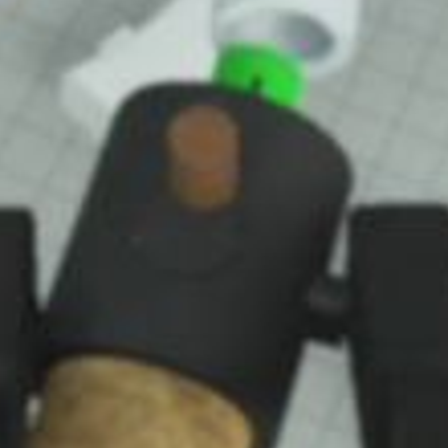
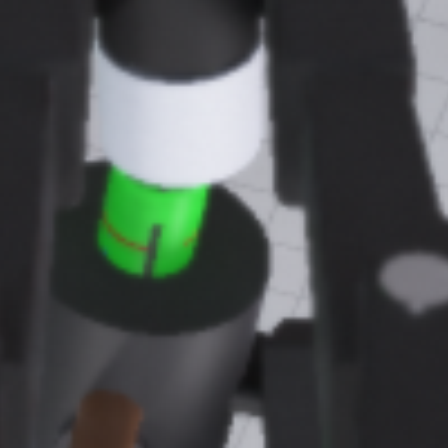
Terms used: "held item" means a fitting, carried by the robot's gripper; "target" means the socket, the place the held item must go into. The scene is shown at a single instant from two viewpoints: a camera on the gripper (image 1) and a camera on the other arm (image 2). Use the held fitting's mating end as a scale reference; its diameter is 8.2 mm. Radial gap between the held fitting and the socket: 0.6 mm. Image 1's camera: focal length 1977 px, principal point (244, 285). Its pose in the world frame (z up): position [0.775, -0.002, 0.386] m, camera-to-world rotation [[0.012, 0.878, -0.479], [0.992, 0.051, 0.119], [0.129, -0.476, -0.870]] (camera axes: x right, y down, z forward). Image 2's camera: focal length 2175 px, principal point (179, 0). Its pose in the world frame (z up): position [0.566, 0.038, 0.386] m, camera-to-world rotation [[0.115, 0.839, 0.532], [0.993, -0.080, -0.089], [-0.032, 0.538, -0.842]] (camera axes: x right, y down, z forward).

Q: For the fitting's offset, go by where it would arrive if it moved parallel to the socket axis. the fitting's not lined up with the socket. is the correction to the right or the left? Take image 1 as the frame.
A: to the right
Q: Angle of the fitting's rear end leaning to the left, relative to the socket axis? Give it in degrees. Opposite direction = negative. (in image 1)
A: 10
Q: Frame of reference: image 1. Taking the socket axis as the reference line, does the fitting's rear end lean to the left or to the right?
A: Left
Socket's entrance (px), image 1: (281, 39)
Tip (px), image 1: (260, 68)
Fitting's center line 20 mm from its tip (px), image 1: (198, 258)
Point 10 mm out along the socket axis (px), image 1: (270, 134)
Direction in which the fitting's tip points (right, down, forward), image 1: [0.27, -0.86, 0.44]
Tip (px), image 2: (162, 161)
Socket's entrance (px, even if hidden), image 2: (180, 134)
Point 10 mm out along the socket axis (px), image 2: (181, 226)
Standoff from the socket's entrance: 3.2 mm
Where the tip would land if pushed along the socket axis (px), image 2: (162, 131)
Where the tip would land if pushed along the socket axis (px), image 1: (264, 38)
